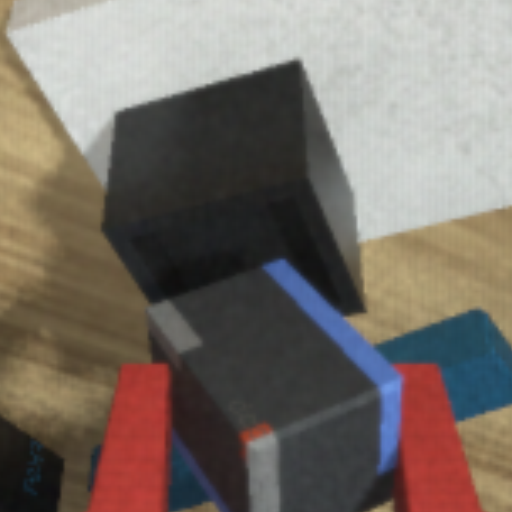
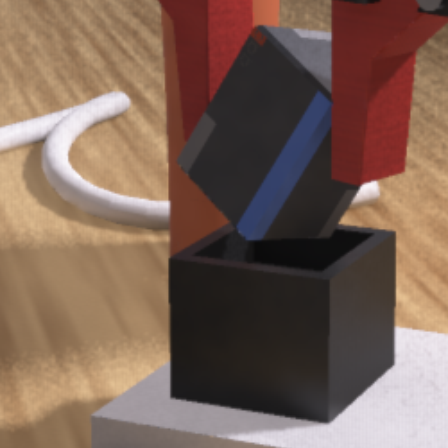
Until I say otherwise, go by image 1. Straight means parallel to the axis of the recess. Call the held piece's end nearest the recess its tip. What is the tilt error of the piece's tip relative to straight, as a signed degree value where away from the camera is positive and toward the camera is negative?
+14°
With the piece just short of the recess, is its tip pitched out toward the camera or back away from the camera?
Back away from the camera
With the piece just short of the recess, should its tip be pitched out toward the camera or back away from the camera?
Out toward the camera
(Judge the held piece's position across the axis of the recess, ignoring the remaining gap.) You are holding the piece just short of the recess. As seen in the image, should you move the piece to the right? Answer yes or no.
Yes
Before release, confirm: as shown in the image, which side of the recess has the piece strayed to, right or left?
Left
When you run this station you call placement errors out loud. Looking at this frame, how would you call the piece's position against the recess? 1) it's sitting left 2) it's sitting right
1
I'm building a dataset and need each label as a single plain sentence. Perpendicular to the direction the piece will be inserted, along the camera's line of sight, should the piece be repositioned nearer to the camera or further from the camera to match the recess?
It should be repositioned nearer to the camera.
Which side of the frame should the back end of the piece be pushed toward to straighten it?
Left
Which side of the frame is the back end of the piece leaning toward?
Right
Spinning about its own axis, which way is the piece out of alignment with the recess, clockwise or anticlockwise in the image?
It's out clockwise.
